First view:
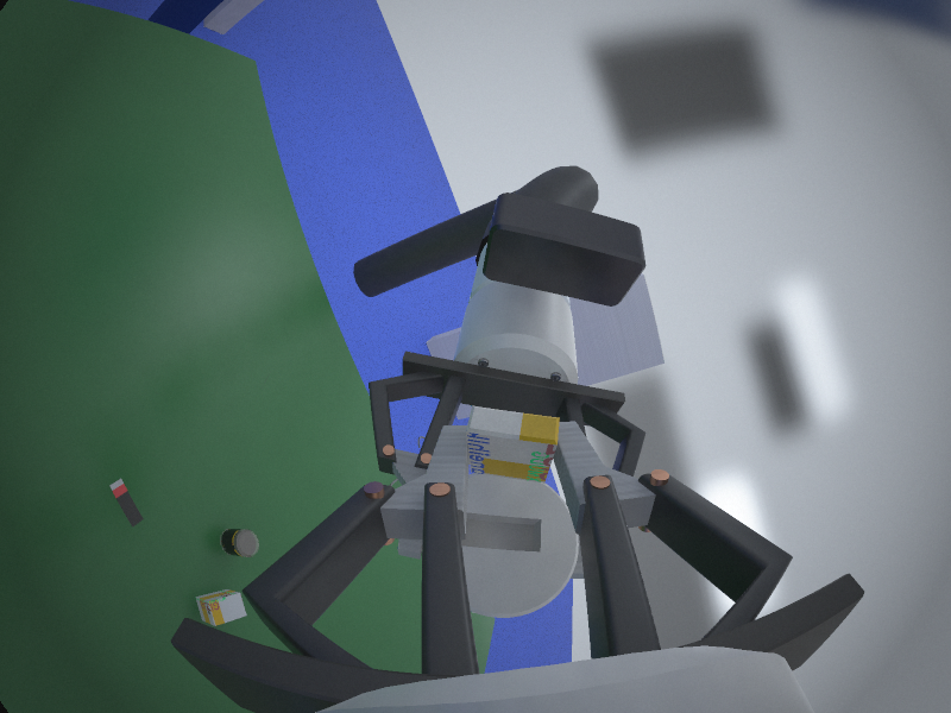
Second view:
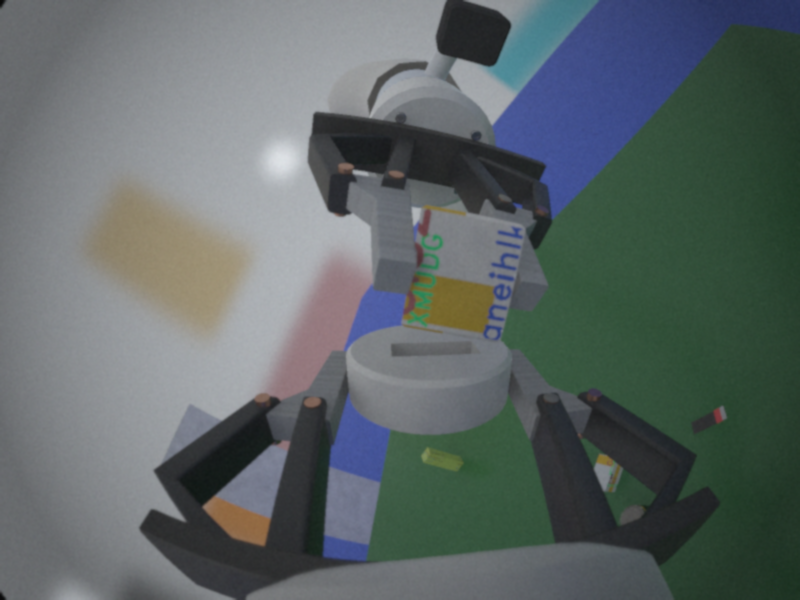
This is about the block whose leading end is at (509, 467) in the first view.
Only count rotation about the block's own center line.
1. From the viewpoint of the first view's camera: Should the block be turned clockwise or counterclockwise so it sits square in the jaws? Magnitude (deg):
12 deg counterclockwise
